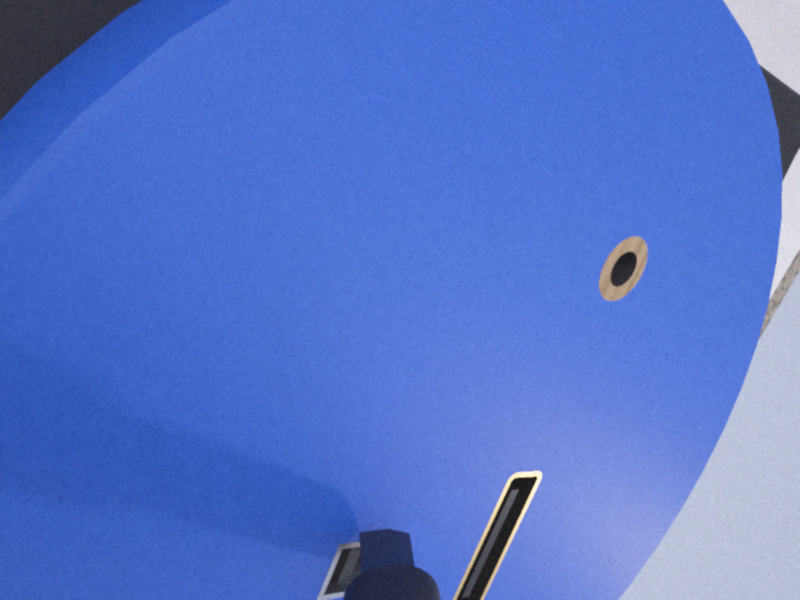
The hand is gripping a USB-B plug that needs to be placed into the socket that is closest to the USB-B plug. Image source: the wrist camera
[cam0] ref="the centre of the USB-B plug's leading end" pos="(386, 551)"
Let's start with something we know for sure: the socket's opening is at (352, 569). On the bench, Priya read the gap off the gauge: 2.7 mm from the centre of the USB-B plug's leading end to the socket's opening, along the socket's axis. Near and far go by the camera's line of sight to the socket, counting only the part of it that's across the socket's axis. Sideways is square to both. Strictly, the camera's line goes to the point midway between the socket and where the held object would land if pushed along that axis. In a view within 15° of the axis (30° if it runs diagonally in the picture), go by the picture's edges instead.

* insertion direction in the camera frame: [-0.58, -0.42, 0.70]
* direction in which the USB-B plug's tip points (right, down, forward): [-0.08, -0.30, 0.95]
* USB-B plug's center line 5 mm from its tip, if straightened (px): (406, 574)
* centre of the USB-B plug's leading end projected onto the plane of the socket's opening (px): (376, 539)

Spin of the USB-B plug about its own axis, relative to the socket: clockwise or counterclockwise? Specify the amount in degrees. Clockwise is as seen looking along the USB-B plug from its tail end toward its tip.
counterclockwise, 26°

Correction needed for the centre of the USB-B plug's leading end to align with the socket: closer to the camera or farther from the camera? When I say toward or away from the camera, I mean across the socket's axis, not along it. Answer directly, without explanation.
farther

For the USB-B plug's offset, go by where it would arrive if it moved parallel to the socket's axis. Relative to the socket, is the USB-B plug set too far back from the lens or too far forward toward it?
Too far forward toward the lens, 1 mm.

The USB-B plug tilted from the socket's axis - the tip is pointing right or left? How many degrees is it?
right, 21°

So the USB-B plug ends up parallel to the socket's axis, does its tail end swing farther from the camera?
yes

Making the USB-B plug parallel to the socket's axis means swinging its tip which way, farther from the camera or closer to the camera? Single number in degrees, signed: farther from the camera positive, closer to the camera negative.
-27
